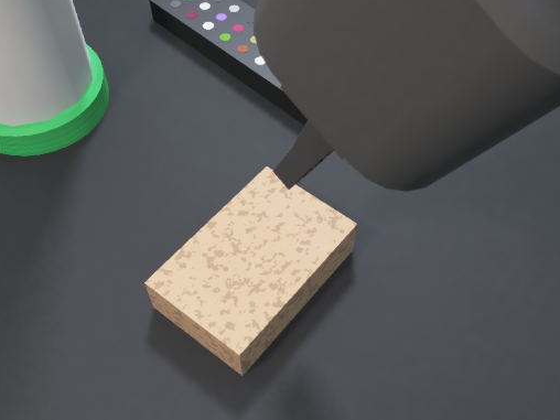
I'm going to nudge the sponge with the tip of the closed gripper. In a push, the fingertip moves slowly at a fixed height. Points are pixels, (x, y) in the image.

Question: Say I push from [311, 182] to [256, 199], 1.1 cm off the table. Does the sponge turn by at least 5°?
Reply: Yes.

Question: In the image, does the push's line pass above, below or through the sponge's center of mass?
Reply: Above it
